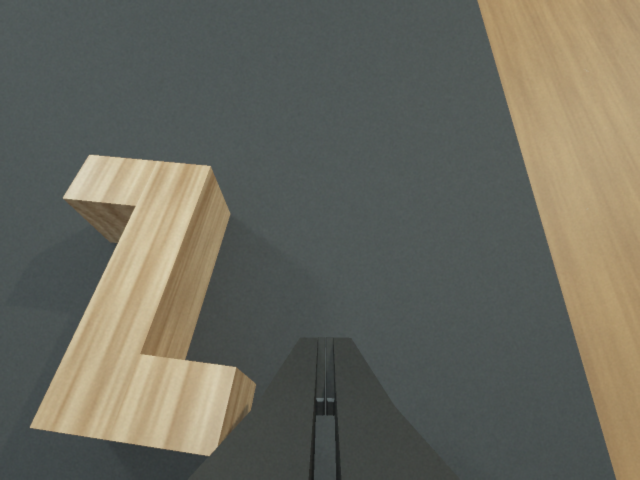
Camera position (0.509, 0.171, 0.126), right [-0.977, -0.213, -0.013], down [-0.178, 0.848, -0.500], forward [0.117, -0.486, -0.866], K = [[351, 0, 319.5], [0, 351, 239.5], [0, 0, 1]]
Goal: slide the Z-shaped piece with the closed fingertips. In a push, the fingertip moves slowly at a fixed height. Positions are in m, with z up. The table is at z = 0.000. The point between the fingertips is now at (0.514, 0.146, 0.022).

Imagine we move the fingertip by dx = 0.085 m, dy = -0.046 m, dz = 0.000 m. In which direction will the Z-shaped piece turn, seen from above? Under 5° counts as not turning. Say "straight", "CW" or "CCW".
CCW
